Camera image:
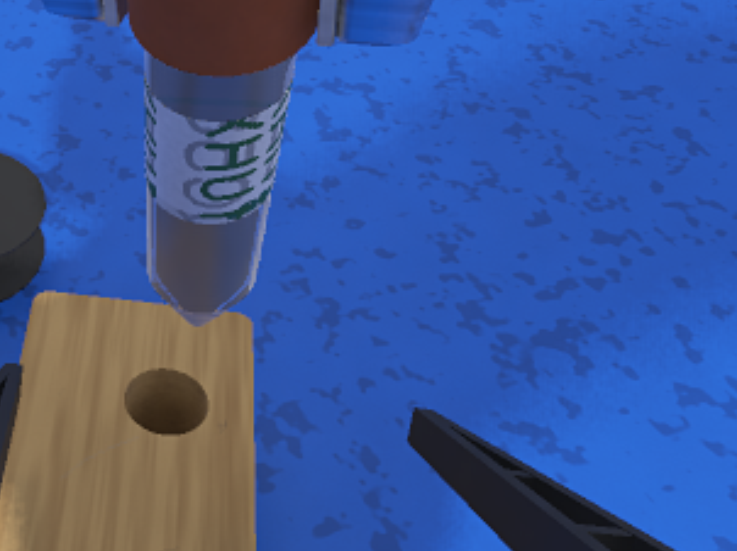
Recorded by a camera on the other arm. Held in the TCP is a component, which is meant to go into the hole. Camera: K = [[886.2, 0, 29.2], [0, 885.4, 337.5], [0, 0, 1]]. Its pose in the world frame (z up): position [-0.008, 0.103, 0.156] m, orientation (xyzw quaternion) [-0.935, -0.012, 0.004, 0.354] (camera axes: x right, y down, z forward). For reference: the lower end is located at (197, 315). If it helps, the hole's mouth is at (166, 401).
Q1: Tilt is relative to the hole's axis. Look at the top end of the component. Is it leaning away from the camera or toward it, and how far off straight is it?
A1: Toward the camera, 14 degrees
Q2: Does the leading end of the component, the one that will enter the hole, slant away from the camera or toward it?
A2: away
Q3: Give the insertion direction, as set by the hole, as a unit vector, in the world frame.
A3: [0.00, 0.00, -1.00]
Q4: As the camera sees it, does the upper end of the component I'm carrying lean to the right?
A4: No
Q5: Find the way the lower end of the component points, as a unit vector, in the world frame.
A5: [0.12, 0.22, -0.97]
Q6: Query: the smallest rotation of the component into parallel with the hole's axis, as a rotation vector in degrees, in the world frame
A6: [-13, 7, 0]
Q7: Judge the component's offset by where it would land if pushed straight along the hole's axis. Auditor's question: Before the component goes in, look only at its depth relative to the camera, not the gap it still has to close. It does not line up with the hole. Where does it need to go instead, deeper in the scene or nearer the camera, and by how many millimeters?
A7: Deeper in the scene, 7 mm
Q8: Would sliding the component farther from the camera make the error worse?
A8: No
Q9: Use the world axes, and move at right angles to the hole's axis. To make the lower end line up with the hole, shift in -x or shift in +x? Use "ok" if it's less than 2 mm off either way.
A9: ok
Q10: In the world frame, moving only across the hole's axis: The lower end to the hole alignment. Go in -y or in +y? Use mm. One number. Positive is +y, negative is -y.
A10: 7
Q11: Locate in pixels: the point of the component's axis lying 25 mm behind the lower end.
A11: (206, 208)
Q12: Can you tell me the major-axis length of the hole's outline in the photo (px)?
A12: 85
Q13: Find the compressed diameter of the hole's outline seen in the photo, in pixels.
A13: 66
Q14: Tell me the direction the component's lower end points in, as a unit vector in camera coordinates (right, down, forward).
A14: [0.12, 0.48, 0.87]
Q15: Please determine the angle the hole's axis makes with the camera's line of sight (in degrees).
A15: 38
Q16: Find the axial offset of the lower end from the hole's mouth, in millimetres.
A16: 30
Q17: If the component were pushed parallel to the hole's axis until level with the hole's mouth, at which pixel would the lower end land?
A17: (172, 436)
